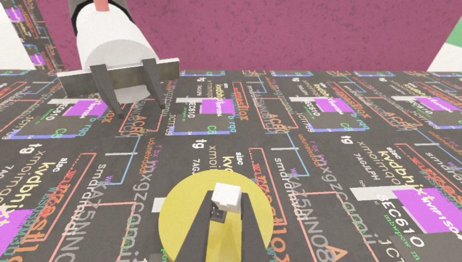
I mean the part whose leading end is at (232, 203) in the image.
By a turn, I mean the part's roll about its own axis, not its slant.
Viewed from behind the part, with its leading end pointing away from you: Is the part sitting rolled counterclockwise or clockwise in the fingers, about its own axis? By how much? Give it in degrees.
12 deg clockwise
